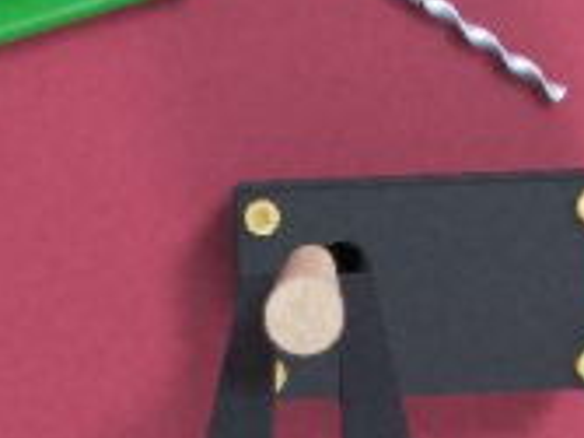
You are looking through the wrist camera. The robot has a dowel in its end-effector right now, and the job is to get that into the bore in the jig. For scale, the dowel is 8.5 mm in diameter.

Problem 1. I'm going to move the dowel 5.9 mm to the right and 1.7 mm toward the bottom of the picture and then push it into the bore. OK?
Not yet. Swing the dowel's back end 3 degrees toward the bottom of the picture, pivoting on its tip. Then make that move, and guide it straight in.
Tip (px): [310, 269]
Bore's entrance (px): [341, 266]
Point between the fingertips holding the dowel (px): [308, 288]
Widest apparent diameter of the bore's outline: 49 px
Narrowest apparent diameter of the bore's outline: 48 px
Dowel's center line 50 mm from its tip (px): [306, 296]
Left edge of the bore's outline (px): [317, 266]
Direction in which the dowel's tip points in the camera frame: [0.01, -0.10, 1.00]
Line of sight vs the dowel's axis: 4 degrees
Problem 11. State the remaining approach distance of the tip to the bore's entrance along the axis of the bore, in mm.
Hard to tell when looking along the axis: roughly 0 to 23 mm. A side view would help.
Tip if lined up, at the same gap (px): [344, 279]
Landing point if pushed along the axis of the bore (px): [310, 257]
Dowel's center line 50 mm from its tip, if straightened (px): [310, 318]
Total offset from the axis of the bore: 6.1 mm
